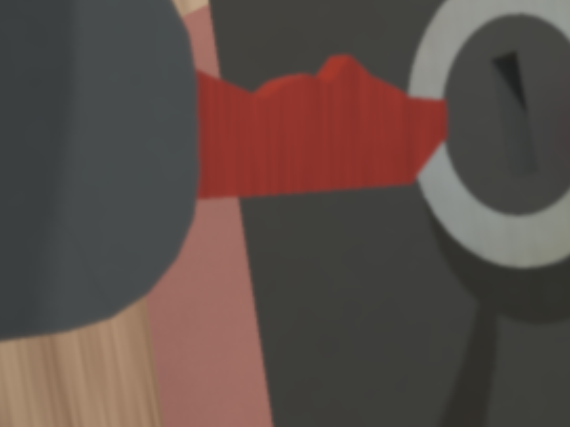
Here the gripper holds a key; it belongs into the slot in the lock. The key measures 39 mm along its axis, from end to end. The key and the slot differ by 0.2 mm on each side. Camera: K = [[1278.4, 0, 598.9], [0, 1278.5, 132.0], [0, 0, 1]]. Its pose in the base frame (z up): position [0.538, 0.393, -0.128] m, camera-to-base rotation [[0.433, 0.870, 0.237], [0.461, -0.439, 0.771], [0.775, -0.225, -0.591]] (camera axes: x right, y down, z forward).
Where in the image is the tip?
x=436, y=118
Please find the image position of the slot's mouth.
x=514, y=114
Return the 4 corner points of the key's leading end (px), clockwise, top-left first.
x=426, y=99, x=446, y=99, x=446, y=137, x=427, y=136
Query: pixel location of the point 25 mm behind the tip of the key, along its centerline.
x=63, y=129
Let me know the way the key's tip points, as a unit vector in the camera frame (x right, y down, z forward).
[0.69, -0.03, 0.72]
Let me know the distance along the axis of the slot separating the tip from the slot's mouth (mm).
6.7 mm
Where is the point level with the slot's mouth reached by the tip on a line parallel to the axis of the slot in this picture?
x=503, y=118
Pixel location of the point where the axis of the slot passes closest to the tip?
x=448, y=114
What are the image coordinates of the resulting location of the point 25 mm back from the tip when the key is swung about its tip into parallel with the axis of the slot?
x=90, y=118
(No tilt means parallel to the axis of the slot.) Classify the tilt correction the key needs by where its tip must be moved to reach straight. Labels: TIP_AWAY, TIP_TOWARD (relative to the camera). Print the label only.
TIP_AWAY
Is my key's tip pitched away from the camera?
No.
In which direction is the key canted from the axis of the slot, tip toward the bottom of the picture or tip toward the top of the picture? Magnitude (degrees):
up, 1 degree
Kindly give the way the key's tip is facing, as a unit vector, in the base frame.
[0.44, 0.89, 0.11]
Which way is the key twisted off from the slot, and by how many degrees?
Clockwise, 13°
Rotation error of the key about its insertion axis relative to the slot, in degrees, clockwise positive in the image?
+13
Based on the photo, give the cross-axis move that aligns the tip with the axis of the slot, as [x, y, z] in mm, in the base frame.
[0.0, 0.0, 1.1]
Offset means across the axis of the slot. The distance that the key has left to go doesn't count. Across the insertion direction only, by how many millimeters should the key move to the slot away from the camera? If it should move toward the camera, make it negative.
-1.1 mm
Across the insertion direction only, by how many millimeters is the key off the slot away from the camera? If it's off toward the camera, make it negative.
+1.1 mm
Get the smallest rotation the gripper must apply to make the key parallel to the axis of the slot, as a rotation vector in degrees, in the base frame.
[-6, 3, 0]
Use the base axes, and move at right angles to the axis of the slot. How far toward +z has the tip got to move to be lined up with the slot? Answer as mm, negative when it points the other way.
1.1
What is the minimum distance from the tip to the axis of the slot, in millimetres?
1.1 mm
